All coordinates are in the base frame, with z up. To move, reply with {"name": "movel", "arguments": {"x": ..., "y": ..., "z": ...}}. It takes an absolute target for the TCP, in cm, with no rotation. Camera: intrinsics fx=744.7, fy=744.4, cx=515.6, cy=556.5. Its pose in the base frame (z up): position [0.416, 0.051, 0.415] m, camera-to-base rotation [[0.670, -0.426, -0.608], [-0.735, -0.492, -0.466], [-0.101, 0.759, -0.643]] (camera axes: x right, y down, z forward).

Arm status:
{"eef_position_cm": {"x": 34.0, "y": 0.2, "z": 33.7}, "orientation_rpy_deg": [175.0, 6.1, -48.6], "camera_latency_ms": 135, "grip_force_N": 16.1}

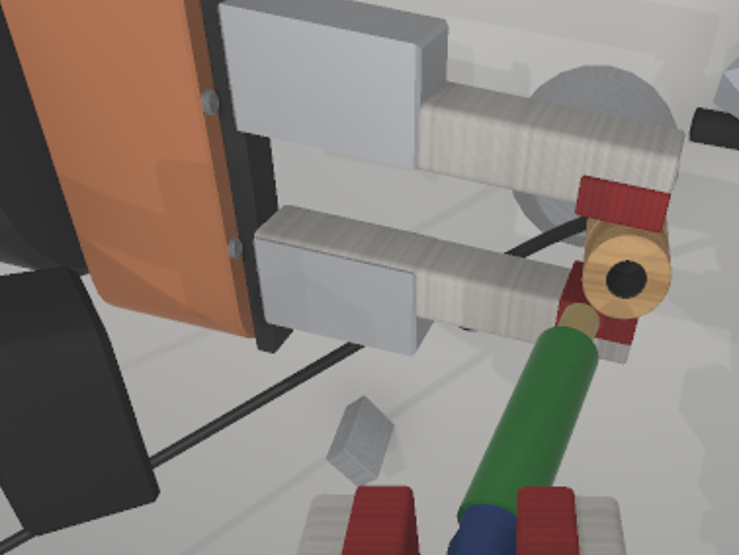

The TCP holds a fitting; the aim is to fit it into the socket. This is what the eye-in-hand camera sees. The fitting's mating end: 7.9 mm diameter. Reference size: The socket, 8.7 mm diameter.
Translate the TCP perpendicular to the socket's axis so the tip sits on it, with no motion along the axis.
{"name": "movel", "arguments": {"x": 34.4, "y": -0.7, "z": 33.7}}

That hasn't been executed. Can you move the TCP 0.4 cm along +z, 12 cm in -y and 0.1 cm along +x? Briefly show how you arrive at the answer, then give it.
Now at {"x": 34.0, "y": 0.2, "z": 33.7}
Move by {"x": 0.1, "y": -12.0, "z": 0.4}
x: 34.0 + 0.1 = 34.1
y: 0.2 - 12.0 = -11.8
z: 33.7 + 0.4 = 34.1
Answer: {"name": "movel", "arguments": {"x": 34.1, "y": -11.8, "z": 34.1}}
